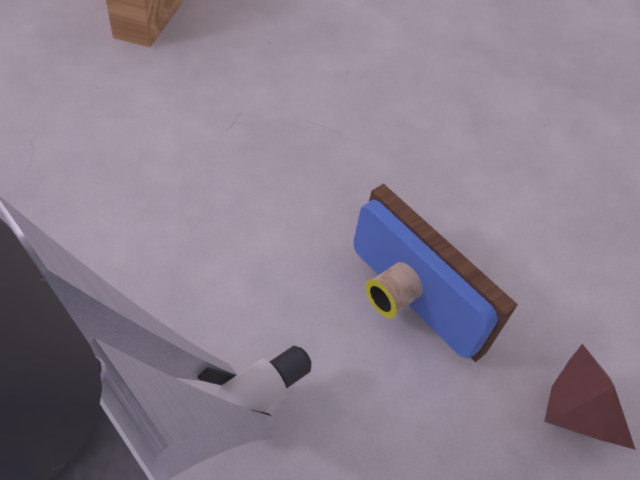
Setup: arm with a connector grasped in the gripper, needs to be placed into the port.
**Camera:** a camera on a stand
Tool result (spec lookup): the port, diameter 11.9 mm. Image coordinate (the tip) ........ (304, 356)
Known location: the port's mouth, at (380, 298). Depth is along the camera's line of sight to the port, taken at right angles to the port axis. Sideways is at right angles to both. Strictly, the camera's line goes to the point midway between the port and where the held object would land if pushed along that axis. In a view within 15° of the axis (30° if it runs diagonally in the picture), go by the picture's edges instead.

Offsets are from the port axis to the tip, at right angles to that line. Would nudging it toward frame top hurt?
No
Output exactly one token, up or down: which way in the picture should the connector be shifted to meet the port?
up
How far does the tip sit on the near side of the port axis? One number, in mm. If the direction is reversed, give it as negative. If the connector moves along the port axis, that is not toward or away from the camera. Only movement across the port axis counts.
0.4
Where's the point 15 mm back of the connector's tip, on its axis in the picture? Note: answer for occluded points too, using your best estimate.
(271, 379)
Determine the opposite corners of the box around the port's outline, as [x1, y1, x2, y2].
[370, 285, 391, 312]
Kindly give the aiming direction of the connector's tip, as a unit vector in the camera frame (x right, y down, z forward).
[0.78, -0.46, 0.43]
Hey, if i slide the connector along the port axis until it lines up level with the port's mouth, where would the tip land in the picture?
(383, 301)
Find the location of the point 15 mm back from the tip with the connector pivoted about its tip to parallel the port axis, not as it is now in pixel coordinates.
(271, 379)
